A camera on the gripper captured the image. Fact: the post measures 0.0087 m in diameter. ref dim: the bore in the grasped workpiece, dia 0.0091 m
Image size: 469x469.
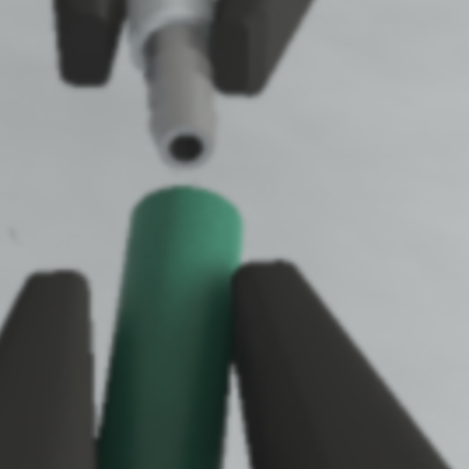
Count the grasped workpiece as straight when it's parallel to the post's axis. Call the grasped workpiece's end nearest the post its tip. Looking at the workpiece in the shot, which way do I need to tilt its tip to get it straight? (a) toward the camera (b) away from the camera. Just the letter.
b
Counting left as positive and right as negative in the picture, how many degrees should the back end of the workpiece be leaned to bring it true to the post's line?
-9°
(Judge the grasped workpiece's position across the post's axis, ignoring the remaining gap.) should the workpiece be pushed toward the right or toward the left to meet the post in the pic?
toward the right
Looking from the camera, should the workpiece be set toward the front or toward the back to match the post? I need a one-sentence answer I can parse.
It should be set toward the back.
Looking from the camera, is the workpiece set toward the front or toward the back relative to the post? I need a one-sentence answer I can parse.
It is set toward the front.
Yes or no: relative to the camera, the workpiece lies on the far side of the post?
No
